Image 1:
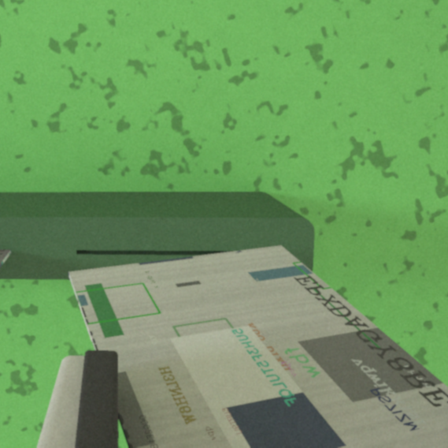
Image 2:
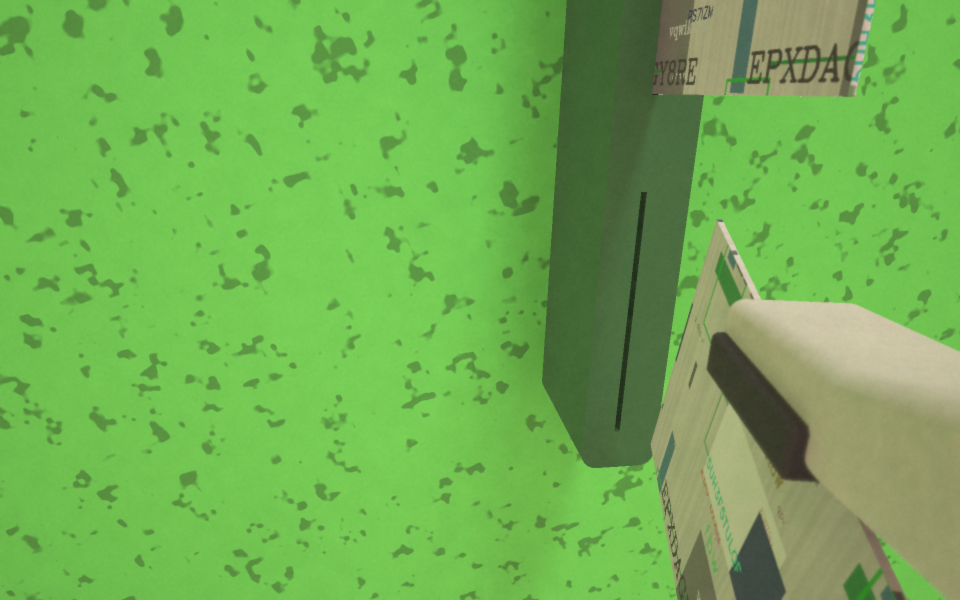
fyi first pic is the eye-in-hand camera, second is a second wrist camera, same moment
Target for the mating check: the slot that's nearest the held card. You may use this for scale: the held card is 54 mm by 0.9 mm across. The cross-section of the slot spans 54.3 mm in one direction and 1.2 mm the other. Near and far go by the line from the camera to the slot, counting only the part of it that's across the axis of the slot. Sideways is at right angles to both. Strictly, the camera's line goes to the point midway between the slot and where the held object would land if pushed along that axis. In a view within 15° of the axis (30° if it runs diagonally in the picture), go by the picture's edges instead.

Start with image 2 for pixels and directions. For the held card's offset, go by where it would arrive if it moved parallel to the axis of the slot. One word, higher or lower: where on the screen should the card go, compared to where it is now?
lower

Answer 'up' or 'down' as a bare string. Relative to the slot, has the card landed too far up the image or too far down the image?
up

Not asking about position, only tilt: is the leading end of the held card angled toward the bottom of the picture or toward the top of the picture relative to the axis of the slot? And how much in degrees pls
Up, 21 degrees

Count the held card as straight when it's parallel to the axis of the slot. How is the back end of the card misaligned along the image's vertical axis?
Tilted down

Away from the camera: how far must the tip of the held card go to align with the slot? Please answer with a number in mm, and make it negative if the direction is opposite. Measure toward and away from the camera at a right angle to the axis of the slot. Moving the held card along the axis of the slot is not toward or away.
-2

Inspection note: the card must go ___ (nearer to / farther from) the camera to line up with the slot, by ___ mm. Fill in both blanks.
Nearer to, 2 mm

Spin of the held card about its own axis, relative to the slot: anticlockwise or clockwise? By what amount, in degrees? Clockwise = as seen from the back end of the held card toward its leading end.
0 degrees
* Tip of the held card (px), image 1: (179,259)
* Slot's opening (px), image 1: (175,252)
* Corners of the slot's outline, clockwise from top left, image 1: (80,250), (273,251), (273,255), (80,254)
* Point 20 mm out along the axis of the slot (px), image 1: (184,279)
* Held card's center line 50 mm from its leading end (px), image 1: (312,434)
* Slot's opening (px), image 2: (629,319)
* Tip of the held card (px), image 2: (681,346)
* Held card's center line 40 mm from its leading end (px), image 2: (733,538)
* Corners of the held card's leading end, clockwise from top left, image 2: (714,226), (719,226), (656,439), (651,438)
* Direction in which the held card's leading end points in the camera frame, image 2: [0.10, -0.58, 0.81]
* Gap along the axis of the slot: 16 mm
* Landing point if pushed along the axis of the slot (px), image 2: (646,316)
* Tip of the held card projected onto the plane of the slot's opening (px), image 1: (173,239)
